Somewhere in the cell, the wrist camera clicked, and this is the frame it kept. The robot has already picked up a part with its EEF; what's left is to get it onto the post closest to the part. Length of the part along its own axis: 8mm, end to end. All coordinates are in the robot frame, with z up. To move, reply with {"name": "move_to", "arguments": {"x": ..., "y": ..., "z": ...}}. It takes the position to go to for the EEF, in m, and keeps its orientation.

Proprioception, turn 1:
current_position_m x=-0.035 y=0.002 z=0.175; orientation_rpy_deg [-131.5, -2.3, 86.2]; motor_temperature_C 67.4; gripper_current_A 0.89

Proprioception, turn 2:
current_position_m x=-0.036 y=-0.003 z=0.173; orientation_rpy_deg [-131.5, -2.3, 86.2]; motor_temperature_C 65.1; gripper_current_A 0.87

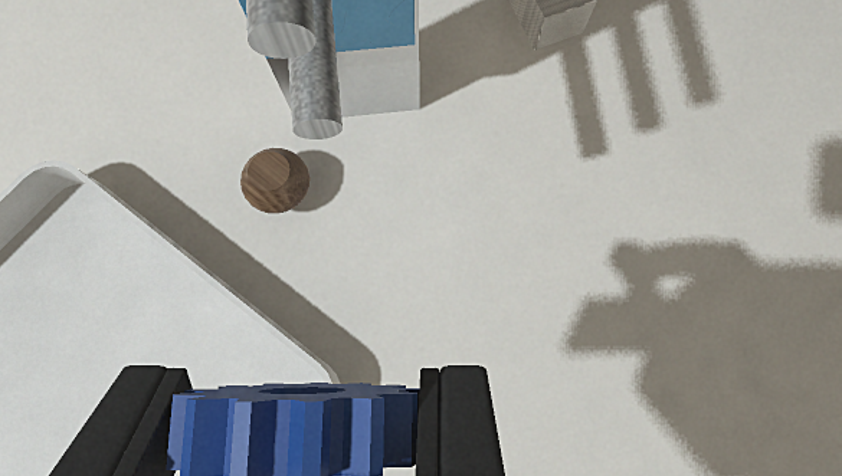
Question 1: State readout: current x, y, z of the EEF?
x=-0.036 y=-0.003 z=0.173
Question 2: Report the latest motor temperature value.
65.1 C
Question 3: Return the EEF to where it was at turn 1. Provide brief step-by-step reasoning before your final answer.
Now at x=-0.036 y=-0.003 z=0.173
Move by x=0.001 y=0.005 z=0.002
x: -0.036 + 0.001 = -0.035
y: -0.003 + 0.005 = 0.002
z: 0.173 + 0.002 = 0.175
Answer: {"name": "move_to", "arguments": {"x": -0.035, "y": 0.002, "z": 0.175}}
